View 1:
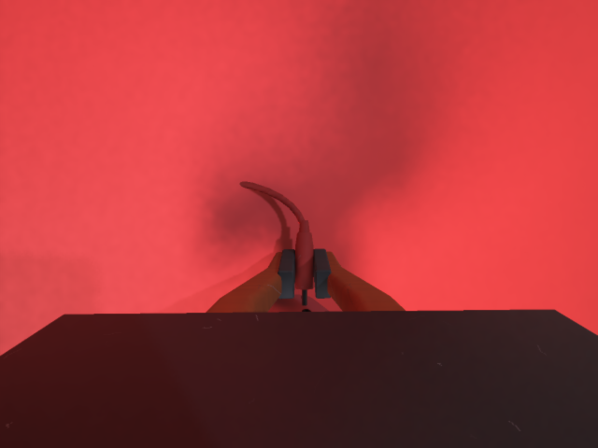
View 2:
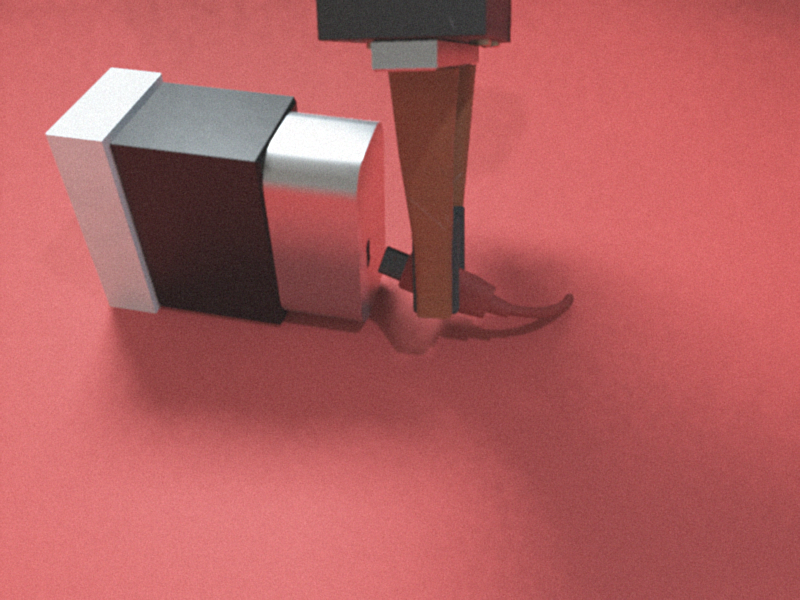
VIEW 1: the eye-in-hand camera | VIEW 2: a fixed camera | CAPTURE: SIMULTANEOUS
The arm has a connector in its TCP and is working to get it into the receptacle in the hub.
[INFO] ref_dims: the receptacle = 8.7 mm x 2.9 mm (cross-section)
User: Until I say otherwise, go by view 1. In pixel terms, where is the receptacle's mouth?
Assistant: (309, 313)
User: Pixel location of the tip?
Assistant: (304, 304)
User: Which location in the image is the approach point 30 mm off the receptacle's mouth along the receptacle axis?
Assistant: (308, 248)
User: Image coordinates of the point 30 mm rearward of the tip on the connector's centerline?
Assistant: (304, 238)
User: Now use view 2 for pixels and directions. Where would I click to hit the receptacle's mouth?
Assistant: (368, 253)
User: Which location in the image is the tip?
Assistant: (382, 258)
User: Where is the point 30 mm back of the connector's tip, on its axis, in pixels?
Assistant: (482, 299)
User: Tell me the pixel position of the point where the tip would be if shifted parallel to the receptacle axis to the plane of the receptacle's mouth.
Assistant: (369, 256)
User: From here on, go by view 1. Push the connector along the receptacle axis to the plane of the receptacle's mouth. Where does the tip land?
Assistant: (304, 312)
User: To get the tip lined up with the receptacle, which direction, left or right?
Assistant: Right
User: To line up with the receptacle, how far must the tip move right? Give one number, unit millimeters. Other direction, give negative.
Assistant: +2
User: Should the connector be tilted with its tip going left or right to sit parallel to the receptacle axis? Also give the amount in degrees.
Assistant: Right, 0.5 deg
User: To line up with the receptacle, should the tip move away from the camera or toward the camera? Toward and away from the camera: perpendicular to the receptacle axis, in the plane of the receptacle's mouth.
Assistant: Toward
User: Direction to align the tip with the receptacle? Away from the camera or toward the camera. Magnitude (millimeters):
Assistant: Toward, 2 mm
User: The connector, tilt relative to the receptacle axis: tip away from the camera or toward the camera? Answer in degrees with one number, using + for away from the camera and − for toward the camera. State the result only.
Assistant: -14.9
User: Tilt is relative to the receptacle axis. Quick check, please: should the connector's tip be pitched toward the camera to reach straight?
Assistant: No
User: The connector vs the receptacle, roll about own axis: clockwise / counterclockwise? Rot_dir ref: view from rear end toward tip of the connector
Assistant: Clockwise
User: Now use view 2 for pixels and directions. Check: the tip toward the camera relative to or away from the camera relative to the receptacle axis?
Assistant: Away
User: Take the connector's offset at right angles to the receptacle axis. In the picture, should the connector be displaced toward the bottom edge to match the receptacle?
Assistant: No
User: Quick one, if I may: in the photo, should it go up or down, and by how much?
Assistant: Up, 1 mm
